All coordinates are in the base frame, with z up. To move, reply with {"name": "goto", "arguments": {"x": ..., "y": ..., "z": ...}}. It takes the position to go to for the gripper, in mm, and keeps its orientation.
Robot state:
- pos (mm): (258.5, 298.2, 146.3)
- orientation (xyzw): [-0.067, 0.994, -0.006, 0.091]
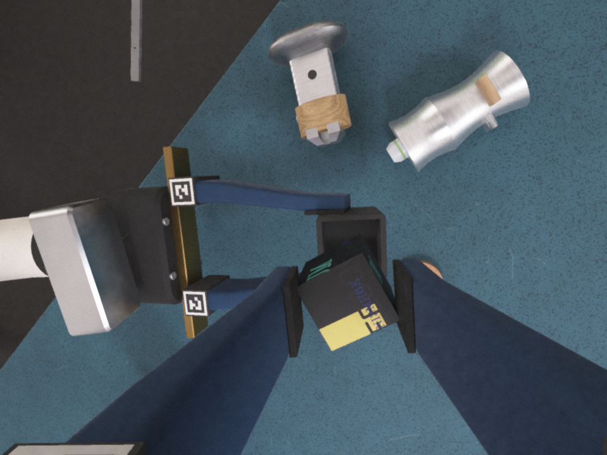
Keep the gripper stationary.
{"name": "goto", "arguments": {"x": 258.5, "y": 298.2, "z": 146.3}}
